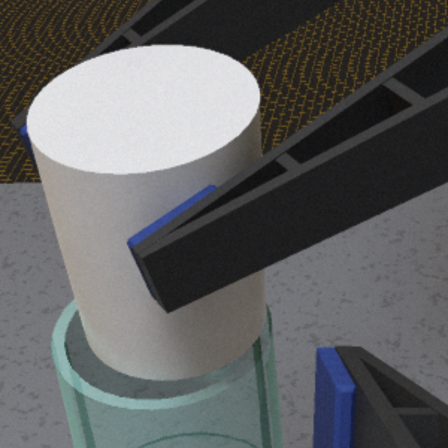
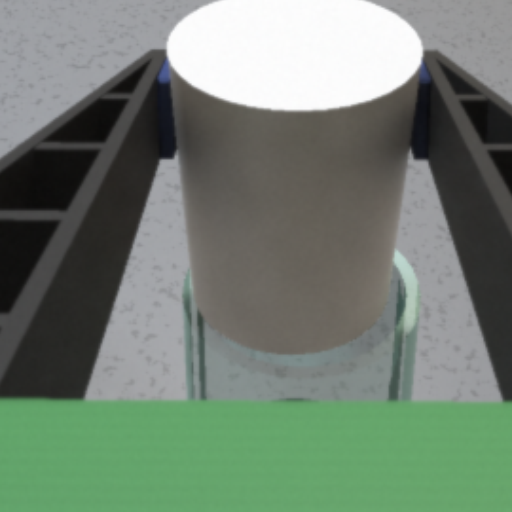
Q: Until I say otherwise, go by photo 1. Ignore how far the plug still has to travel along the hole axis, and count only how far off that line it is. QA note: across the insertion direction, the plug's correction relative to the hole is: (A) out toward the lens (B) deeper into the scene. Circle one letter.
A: B

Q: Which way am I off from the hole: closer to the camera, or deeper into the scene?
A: Closer to the camera.

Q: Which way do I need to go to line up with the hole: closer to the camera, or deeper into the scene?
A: Deeper into the scene.

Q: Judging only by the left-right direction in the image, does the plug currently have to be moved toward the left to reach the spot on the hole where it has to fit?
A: Yes
